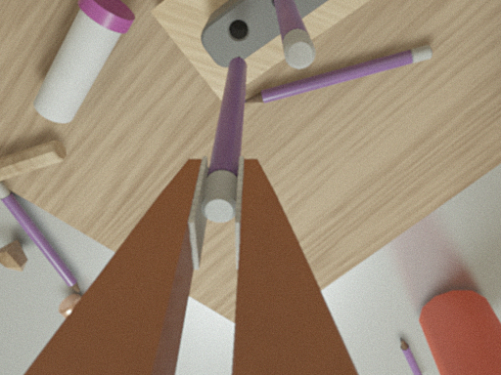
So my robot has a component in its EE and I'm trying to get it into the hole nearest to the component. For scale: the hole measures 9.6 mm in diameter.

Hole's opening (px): (238,29)
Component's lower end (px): (239,56)
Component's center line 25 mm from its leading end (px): (236,74)
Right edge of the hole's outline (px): (248,29)
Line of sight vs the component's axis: 16.9°
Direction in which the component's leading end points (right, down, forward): [0.00, -0.53, 0.85]
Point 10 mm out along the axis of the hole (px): (237,34)

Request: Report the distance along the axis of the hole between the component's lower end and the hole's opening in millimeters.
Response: Can't tell exactly from nearly end-on: probably 0 to 15 mm. A side view would help.
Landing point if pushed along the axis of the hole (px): (240,51)
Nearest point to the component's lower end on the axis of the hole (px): (237,35)

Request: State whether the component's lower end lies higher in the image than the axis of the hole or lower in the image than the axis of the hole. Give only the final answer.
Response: Lower

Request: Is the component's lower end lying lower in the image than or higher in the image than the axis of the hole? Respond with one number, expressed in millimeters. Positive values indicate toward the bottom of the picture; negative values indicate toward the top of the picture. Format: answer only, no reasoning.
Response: 10.3

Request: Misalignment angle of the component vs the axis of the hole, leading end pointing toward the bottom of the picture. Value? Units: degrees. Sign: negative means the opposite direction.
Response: -1.0

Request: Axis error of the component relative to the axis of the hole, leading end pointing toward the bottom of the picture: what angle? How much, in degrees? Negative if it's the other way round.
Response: -1.0
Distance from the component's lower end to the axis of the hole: 10.3 mm
